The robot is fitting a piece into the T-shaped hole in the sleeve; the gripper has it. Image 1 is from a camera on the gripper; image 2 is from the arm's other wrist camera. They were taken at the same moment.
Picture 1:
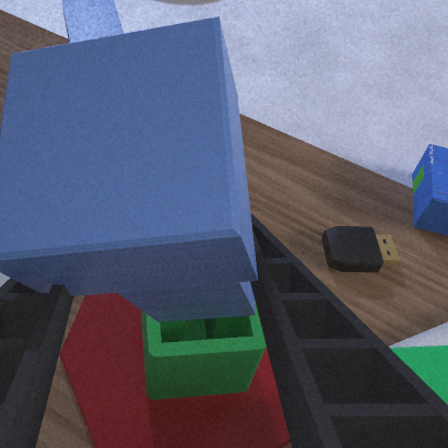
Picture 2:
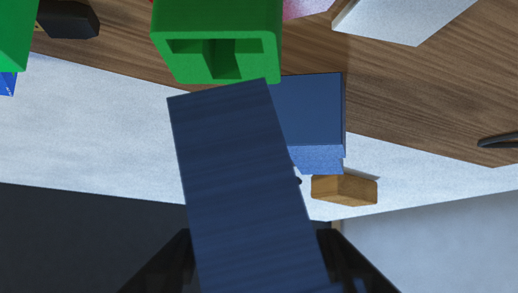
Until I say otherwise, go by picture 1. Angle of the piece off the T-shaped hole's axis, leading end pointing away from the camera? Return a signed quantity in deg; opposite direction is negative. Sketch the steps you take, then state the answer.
Leading end at x=203, y=269
50 mm back along its center line: x=169, y=219
If it were straight, that would be at x=220, y=175
The difference has a component of 45.4 px toward the camera
At about 3.08 px/mm, that's 45.4 / 3.08 = 14.7 mm
Its rear end leans asin(14.7 / 50) = 17° that way, so its leading end points away from the camera
=> 17
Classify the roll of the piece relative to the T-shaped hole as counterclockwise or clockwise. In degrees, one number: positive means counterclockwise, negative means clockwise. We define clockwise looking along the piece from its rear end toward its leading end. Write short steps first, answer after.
Across its leading end, its midline runs from x=159, y=273 to x=249, y=265
Matched to the T-shaped hole, that would run from x=159, y=277 to x=248, y=261
So it's rolled about 5° clockwise
=> -5
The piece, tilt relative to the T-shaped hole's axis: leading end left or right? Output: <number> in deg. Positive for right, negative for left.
13
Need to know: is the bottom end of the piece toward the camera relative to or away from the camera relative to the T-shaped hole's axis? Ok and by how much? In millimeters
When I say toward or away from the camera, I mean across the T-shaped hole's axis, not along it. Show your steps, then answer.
Picture 1: leading end at x=203, y=269, T-shaped hole at x=201, y=295
Picture 2: leading end at x=220, y=114, T-shaped hole at x=220, y=60
Let g be the gap along the axis, d the offset away from picture 1's camera, and s the offset to the right in picture 1
s ≈ -0.9 mm
In picture 1 it looks 8.3 mm out along the axis: 0.46 g + 0.89 d = 8.3
In picture 2 it looks 17.9 mm out along the axis: 0.9 g + 0.44 d - 0.05 s = 17.9
Solving: g = 20.4 mm, d = -1.2 mm
=> Toward, 1.2 mm
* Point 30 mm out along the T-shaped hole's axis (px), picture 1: x=209, y=252
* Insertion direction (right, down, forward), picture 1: [-0.04, 0.70, 0.71]
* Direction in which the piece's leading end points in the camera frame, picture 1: [0.24, 0.49, 0.84]
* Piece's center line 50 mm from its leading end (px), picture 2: x=254, y=252
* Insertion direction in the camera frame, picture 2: [0.04, -0.96, 0.28]
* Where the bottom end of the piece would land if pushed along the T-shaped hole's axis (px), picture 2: x=223, y=59
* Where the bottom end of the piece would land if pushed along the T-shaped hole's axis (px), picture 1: x=198, y=298
